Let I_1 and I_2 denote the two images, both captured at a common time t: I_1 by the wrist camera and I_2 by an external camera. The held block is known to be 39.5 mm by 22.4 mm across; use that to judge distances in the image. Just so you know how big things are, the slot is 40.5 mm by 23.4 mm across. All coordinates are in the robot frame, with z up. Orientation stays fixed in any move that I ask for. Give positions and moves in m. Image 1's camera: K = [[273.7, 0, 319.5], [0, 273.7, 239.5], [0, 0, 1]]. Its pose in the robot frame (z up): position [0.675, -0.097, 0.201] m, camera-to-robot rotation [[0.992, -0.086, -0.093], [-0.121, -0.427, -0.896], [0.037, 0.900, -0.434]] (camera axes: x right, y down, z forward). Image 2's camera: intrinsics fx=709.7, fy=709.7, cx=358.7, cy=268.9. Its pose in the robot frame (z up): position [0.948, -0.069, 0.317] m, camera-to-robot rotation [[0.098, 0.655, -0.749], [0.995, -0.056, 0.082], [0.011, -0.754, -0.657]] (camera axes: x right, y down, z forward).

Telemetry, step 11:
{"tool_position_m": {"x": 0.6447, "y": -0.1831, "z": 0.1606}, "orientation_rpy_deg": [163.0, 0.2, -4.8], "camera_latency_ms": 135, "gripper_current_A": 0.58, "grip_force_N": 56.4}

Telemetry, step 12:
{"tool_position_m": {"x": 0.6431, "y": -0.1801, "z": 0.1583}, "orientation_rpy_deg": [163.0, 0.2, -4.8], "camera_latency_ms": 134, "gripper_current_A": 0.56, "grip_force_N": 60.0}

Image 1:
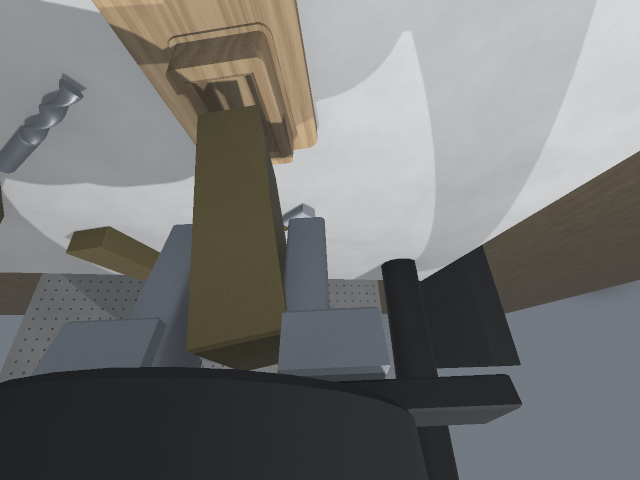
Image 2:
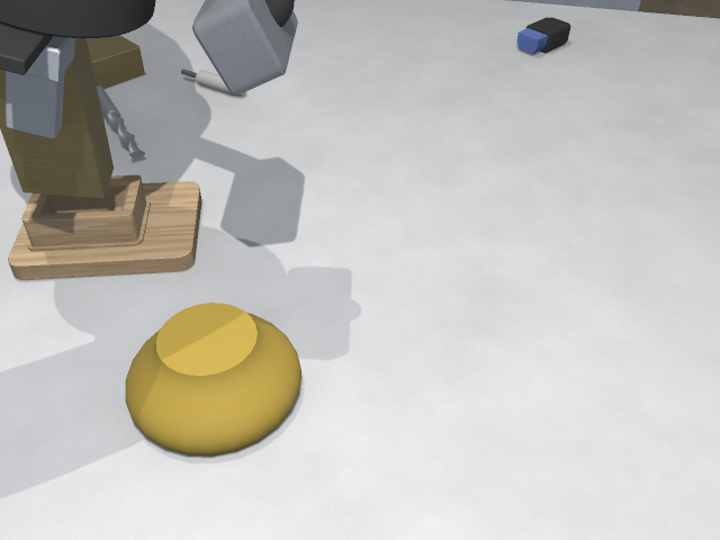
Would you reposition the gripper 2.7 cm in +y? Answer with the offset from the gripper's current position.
{"x": 0.0000, "y": 0.0270, "z": 0.0000}
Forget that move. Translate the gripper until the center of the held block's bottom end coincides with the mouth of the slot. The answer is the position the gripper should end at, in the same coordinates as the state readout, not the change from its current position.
{"x": 0.6430, "y": -0.1757, "z": 0.1482}
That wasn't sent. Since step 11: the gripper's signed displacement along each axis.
{"x": -0.0016, "y": 0.0030, "z": -0.0023}
